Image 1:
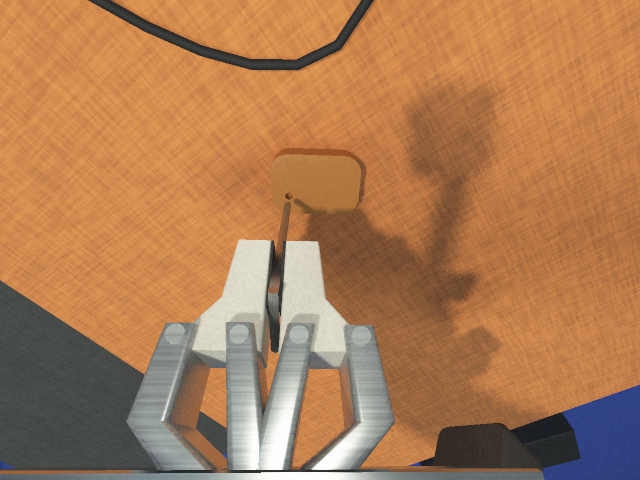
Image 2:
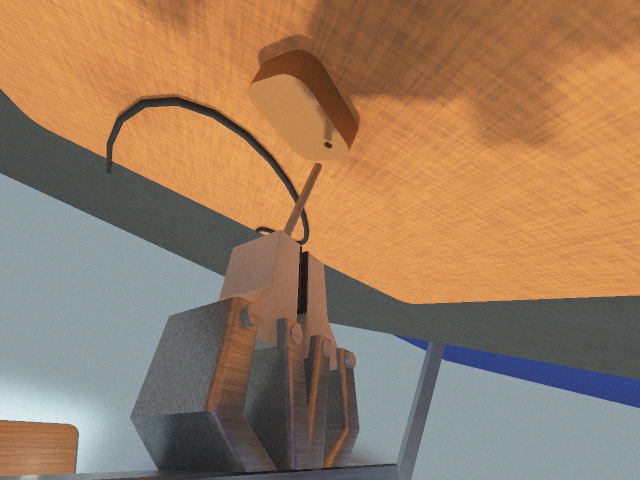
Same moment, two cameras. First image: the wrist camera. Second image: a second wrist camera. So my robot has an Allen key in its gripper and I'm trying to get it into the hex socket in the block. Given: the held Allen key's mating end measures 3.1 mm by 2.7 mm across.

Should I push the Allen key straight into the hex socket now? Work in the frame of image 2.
Yes. It's lined up and straight, so slide it straight in.
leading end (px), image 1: x=287, y=204
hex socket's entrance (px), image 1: x=289, y=196
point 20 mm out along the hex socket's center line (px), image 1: x=285, y=216
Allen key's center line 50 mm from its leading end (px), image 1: x=276, y=276
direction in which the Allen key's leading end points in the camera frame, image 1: [-0.02, -0.50, 0.86]
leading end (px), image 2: x=318, y=164
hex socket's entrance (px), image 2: x=328, y=145
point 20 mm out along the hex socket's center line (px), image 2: x=307, y=190
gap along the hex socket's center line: 9.0 mm
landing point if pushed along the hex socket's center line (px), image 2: x=327, y=145
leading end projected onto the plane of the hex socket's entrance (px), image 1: x=289, y=196
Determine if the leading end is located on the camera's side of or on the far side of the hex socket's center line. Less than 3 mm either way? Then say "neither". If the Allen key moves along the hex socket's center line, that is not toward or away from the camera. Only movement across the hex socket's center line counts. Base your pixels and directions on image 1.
neither
